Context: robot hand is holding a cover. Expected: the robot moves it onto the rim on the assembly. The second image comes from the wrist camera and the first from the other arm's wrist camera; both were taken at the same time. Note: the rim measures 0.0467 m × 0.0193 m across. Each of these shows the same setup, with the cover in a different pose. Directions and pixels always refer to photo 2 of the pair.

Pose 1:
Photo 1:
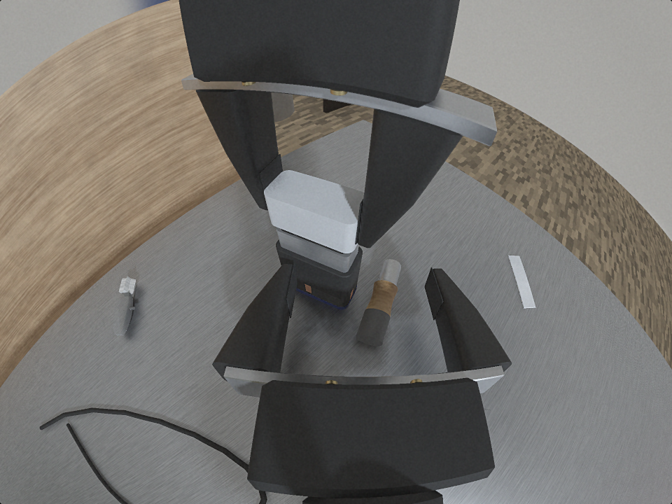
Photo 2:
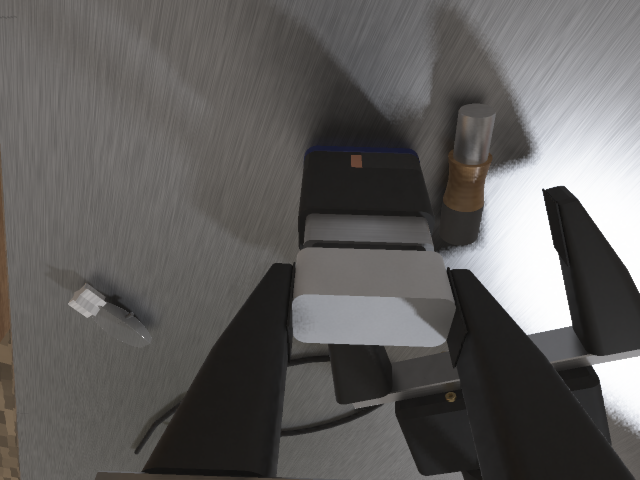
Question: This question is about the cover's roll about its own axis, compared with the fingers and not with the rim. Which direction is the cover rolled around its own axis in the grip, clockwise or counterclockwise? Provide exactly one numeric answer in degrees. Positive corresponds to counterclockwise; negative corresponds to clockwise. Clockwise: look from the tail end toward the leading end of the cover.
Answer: 0
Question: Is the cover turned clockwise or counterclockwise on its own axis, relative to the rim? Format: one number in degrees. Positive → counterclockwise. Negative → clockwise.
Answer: 0

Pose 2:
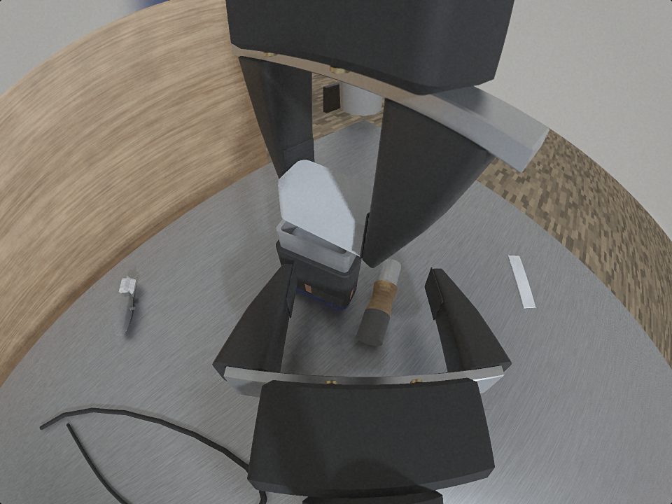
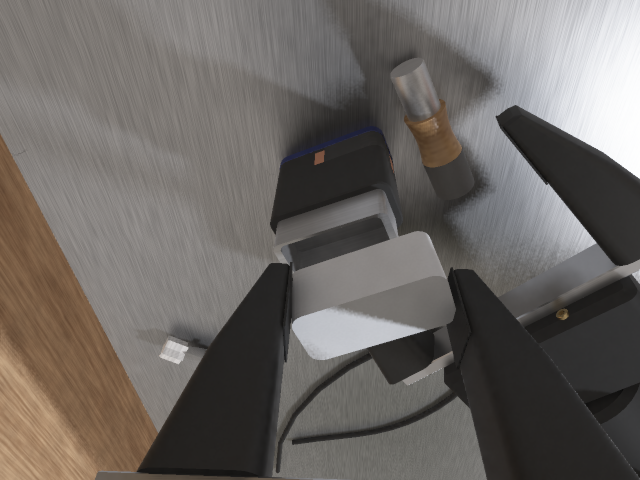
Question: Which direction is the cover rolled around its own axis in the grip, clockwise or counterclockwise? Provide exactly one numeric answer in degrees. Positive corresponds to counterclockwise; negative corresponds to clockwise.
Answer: 22
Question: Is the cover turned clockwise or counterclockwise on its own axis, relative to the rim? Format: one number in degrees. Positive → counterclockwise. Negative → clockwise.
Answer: -2

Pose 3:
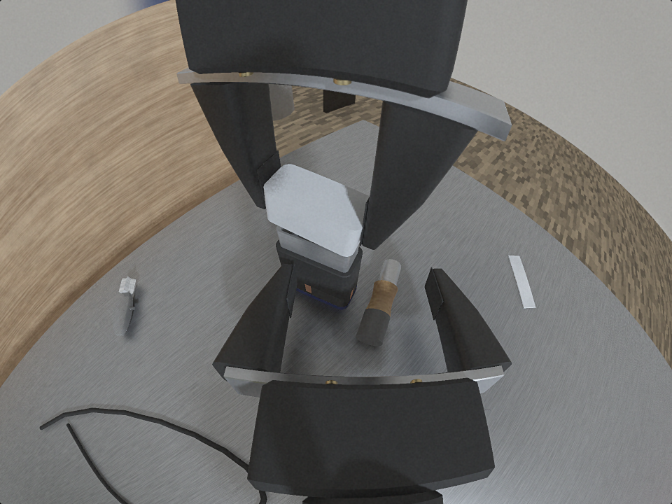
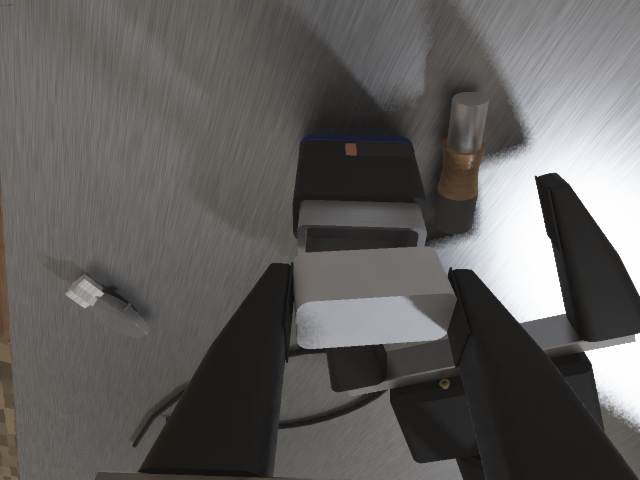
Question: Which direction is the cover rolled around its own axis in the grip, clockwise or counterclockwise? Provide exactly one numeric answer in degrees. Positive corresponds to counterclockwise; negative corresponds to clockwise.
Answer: 0
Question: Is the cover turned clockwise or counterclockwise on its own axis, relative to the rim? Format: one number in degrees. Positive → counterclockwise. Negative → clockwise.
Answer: 0

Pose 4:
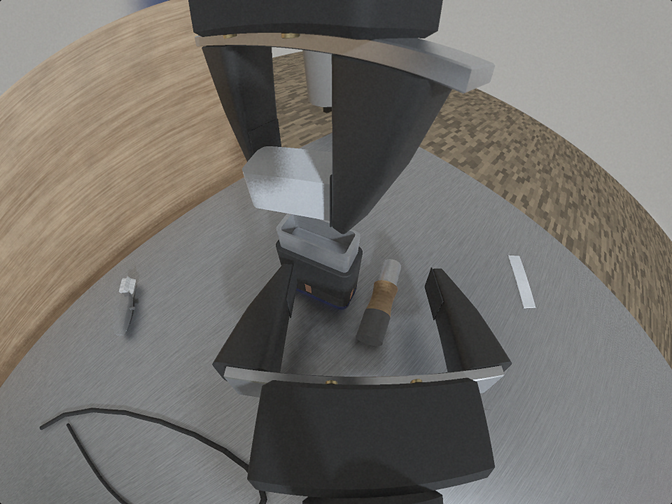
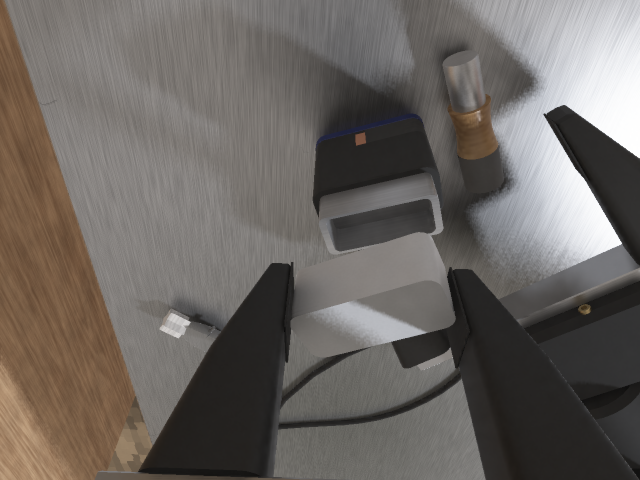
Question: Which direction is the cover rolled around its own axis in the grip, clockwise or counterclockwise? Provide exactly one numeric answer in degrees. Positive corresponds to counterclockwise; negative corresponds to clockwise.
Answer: 27
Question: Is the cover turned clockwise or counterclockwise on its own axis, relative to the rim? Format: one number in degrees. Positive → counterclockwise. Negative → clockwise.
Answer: 10

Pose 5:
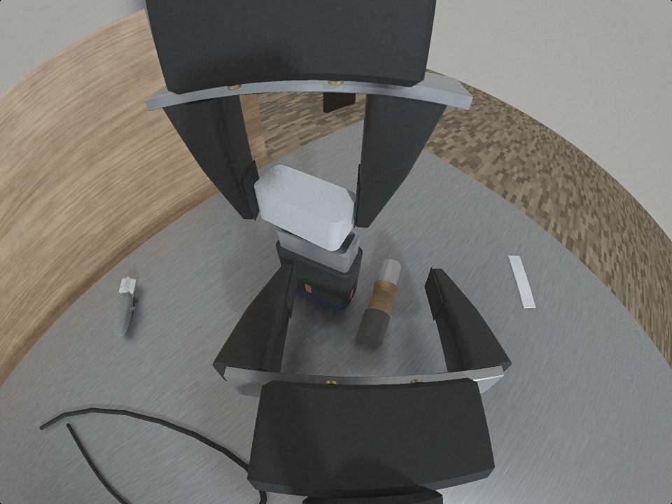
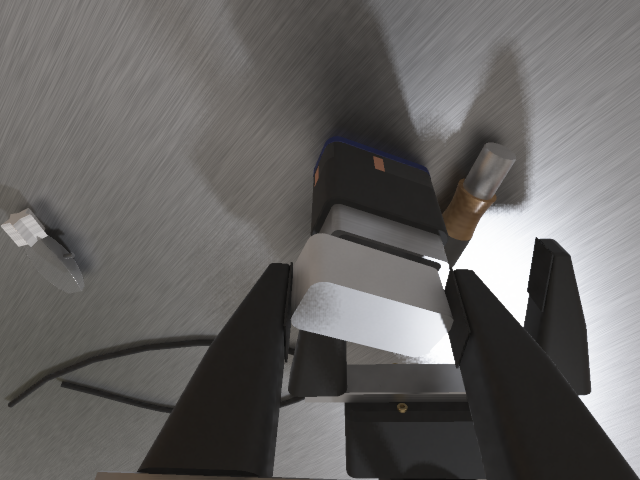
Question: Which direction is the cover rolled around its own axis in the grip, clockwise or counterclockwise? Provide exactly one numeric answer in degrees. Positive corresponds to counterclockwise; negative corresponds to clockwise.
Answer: -22
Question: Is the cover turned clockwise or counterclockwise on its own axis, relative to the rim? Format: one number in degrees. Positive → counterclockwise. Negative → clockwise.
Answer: -3
